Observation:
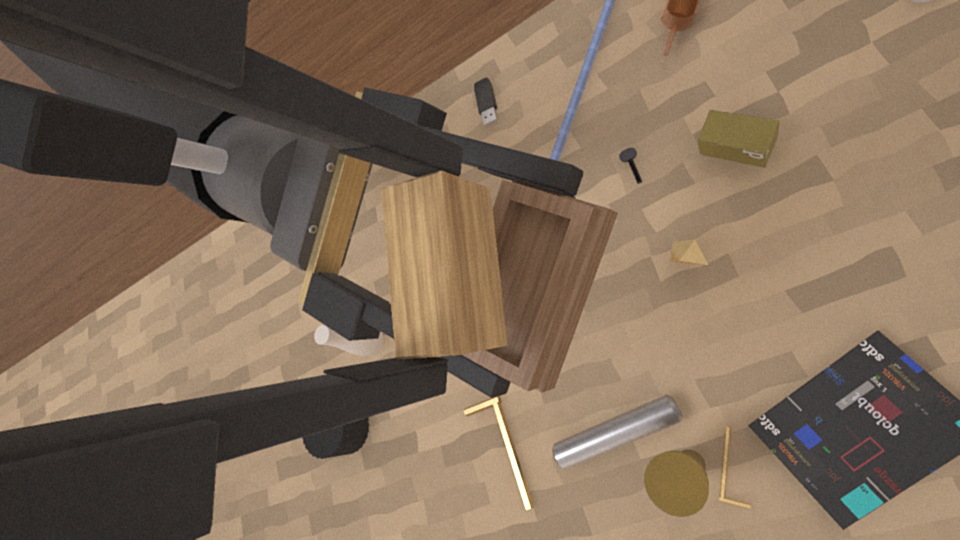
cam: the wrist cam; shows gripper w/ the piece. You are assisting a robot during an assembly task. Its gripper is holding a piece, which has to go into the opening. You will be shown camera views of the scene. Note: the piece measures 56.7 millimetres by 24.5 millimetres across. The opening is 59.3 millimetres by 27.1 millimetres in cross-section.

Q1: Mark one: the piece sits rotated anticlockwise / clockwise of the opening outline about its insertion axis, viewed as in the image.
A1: anticlockwise
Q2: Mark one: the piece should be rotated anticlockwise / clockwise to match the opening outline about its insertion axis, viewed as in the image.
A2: clockwise
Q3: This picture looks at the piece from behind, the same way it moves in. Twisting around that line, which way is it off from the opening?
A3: Counterclockwise.
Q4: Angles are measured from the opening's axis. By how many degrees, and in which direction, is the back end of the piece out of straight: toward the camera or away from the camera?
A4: 2°, toward the camera
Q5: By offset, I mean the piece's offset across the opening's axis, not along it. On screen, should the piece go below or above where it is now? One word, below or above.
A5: below
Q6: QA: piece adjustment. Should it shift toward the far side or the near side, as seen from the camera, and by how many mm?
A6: Near side, 9.8 mm
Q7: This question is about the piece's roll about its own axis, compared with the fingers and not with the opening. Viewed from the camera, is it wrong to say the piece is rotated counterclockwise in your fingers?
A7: No
